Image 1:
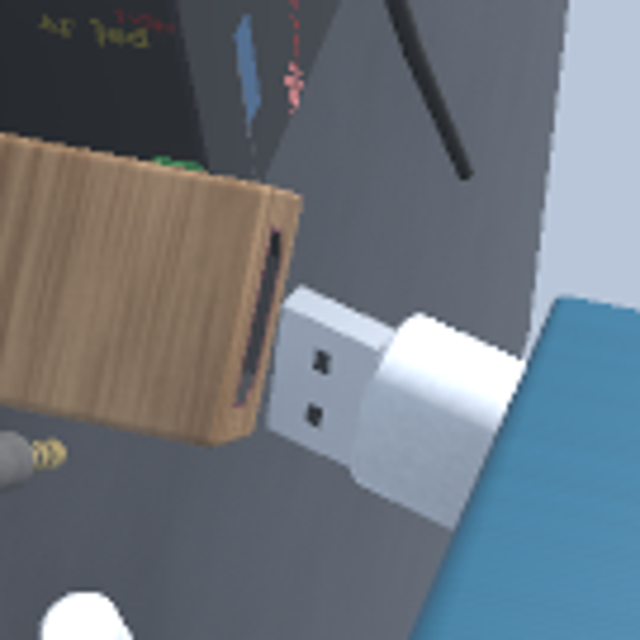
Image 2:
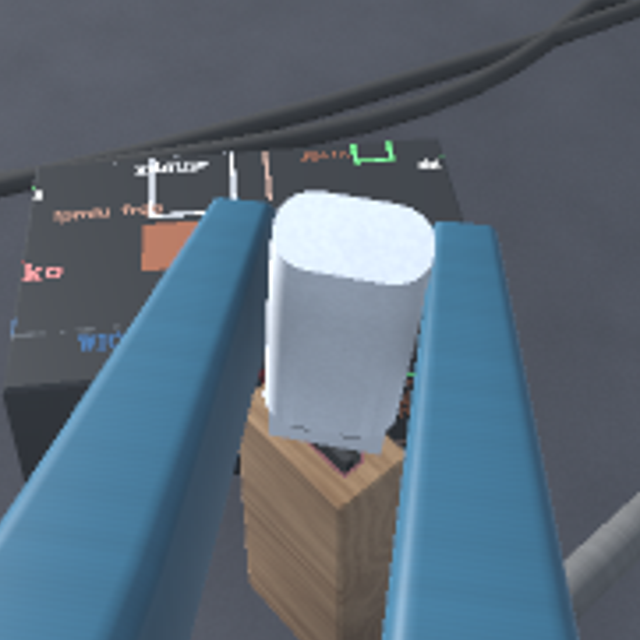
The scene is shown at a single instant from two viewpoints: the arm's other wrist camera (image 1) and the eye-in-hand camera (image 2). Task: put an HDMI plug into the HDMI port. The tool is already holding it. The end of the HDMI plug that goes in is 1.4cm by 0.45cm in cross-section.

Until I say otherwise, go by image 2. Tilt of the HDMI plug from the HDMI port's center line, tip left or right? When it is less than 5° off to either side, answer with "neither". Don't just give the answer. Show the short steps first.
Tip at (327, 428)
30 mm back along its center line: (343, 309)
If it were straight, that would be at (326, 254)
The difference has a component of 16.5 px right
At about 9.31 px/mm, that's 16.5 / 9.31 = 1.8 mm
Its rear end leans asin(1.8 / 30) = 3° that way, so its tip points left
Answer: neither

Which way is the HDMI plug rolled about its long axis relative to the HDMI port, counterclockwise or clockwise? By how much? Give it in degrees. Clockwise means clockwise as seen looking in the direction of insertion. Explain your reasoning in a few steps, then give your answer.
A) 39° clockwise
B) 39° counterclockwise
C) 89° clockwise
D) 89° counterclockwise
Across its tip, its midline runs from (271, 418) to (382, 438)
Matched to the HDMI port, that would run from (291, 388) to (364, 470)
So it's rolled about 39° counterclockwise
Answer: B

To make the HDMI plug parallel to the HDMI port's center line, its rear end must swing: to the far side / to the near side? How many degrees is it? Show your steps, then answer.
If it were straight, the HDMI plug would be seen about 38° from end-on
It's seen about 24° from end-on
Its rear end leans 38 - 24 = 14° to the near side, so its tip points to the far side
Answer: Far side, 14°

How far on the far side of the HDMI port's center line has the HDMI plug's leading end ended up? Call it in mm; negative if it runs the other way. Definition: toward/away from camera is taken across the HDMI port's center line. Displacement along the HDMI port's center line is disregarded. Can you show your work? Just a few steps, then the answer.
Image 2: tip at (327, 428), HDMI port at (320, 428)
Image 1: tip at (287, 350), HDMI port at (260, 316)
Let g be the gap along the axis, d the offset away from image 2's camera, and s the offset to the right in image 2
s ≈ 0.9 mm
In image 2 it looks 0.0 mm out along the axis: 0.61 g + 0.79 d = 0.0
In image 1 it looks 2.6 mm out along the axis: 0.97 g + 0.15 d + 0.2 s = 2.6
Solving: g = 2.8 mm, d = -2.2 mm
Answer: -2.2
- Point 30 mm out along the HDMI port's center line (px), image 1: (617, 388)
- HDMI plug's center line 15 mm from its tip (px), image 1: (449, 427)
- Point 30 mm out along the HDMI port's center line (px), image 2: (318, 259)
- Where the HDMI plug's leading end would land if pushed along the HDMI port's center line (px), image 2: (327, 443)
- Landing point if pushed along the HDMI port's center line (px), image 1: (252, 343)

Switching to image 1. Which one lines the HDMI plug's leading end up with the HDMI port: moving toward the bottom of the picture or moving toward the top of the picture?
Up

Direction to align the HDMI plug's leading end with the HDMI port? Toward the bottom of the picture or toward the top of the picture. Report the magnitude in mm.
Up, 2.3 mm
